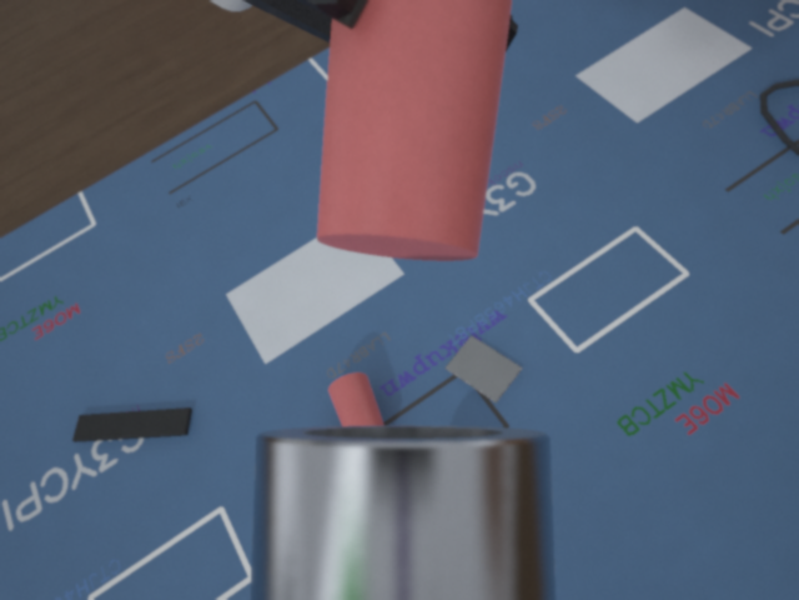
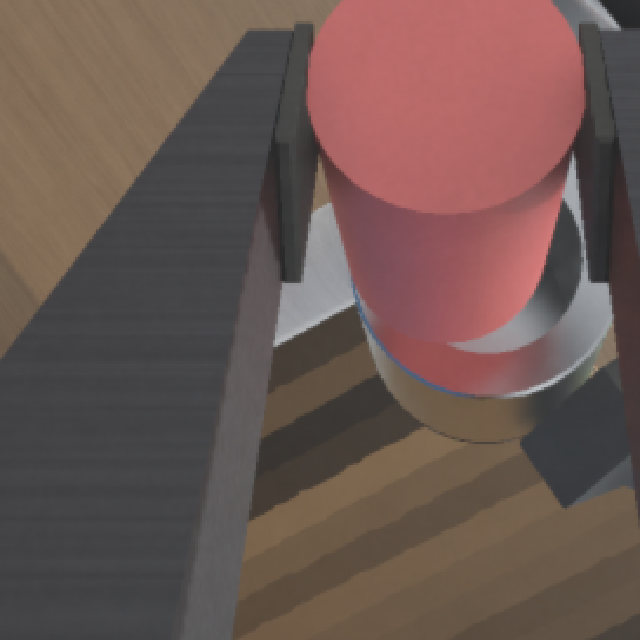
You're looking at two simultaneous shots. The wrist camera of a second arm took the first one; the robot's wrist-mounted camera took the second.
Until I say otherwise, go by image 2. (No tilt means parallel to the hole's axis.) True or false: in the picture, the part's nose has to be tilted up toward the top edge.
True
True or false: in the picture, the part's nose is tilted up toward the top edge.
False
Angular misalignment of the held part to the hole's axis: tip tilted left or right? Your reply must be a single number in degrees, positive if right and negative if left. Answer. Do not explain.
-1
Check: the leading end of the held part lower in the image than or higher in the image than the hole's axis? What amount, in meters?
lower, 0.0041 m
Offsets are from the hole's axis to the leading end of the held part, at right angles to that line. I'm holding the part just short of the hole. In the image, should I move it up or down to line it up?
up
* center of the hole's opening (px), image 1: [403, 431]
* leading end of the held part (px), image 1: [397, 248]
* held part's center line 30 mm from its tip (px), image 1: [420, 17]
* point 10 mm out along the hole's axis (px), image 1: [403, 341]
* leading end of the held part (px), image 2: [445, 244]
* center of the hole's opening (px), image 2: [487, 253]
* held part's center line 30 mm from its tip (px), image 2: [446, 115]
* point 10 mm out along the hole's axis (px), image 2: [488, 232]
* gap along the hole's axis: 0.0221 m
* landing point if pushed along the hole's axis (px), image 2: [448, 290]
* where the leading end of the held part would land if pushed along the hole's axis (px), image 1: [397, 429]
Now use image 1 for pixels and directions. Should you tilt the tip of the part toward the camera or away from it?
toward
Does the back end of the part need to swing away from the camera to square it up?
Yes
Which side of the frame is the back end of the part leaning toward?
Right
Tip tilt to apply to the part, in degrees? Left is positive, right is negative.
-6°
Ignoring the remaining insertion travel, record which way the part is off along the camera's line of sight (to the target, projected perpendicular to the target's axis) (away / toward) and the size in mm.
Away, 6.0 mm
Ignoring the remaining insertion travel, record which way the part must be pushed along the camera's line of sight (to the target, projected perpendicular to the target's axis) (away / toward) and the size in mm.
Toward, 6.0 mm
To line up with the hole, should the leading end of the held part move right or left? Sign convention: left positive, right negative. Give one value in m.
-0.0007
